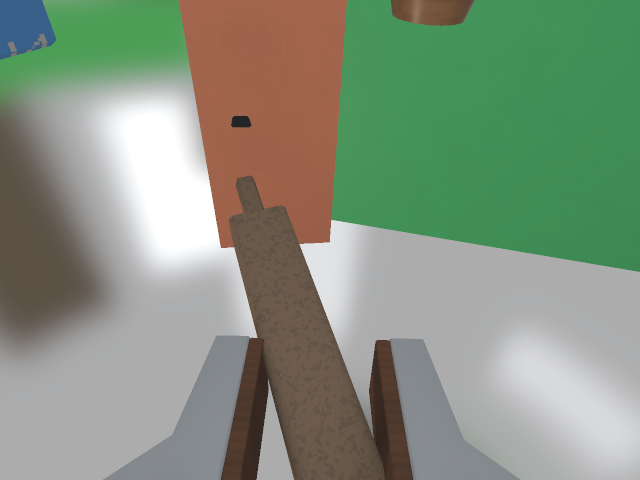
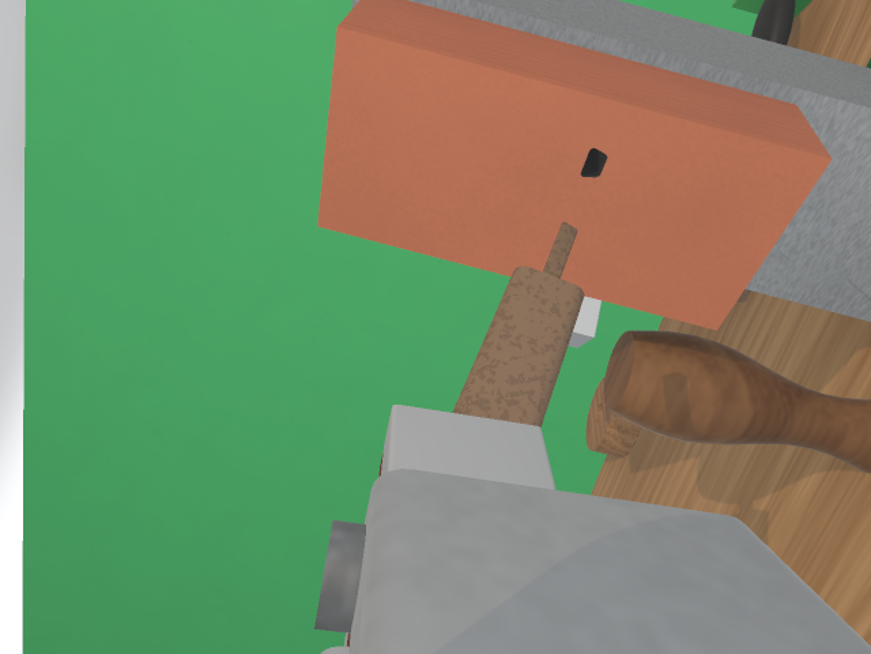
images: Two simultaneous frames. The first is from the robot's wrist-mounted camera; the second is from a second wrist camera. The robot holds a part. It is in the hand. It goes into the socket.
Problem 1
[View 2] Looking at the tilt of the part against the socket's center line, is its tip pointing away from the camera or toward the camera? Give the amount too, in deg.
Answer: toward, 8°

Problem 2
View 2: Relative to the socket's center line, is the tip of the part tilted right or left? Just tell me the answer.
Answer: right

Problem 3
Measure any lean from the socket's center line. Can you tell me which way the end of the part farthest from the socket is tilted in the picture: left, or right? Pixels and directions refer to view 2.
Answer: Left

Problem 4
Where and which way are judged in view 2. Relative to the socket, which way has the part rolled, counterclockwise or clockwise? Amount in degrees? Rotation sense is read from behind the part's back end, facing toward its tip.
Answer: counterclockwise, 1°

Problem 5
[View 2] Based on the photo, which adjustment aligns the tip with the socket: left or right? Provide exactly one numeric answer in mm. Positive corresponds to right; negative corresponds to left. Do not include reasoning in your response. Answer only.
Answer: +4.6

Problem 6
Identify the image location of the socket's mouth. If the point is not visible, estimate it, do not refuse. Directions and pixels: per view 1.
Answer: (241, 121)

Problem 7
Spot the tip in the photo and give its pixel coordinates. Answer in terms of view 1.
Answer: (244, 180)

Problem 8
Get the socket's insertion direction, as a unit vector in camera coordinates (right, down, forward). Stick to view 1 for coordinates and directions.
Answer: [-0.12, -0.66, 0.74]

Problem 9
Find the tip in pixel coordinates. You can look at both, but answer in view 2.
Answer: (566, 234)

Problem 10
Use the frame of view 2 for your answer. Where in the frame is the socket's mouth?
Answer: (594, 164)

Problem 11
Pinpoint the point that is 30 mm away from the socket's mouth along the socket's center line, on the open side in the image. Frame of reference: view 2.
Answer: (601, 267)

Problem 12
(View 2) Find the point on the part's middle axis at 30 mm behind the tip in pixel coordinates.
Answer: (503, 399)

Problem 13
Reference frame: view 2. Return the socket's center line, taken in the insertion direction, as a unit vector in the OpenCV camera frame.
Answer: [0.15, -0.65, 0.75]

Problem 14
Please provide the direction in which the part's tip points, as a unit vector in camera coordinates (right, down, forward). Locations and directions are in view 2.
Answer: [0.36, -0.73, 0.58]

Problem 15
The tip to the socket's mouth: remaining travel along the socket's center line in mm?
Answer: 22.4 mm

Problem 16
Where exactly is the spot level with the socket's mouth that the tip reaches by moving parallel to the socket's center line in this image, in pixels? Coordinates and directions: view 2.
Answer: (566, 163)

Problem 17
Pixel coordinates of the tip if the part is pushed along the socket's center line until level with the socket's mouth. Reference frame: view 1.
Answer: (246, 136)

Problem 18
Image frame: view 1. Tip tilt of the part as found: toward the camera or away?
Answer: As found, the tip is tilted 9° toward the camera.
